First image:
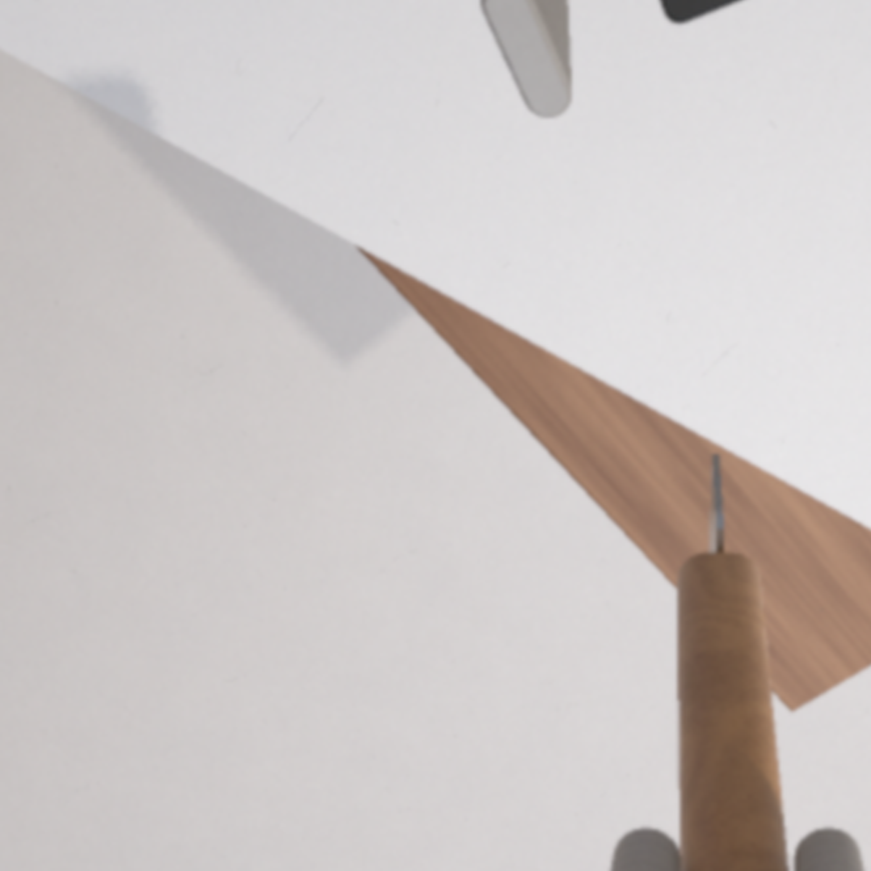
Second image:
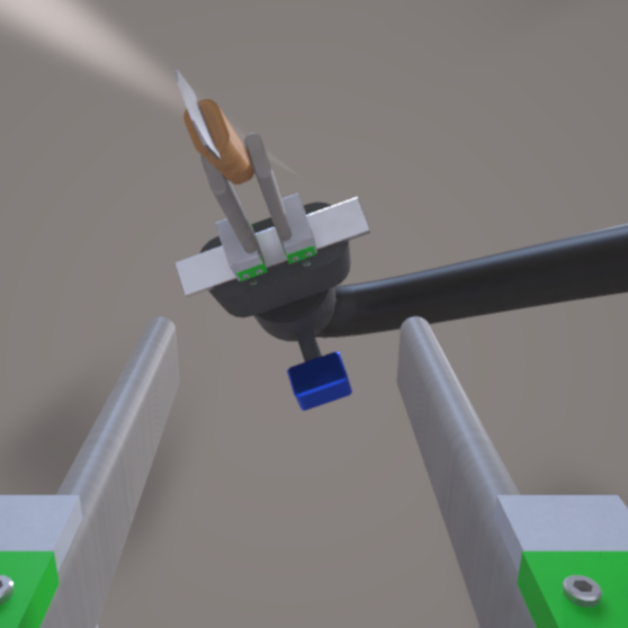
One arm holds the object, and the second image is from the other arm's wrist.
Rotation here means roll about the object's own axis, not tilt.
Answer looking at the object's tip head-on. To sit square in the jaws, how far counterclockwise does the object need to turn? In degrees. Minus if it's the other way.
-2
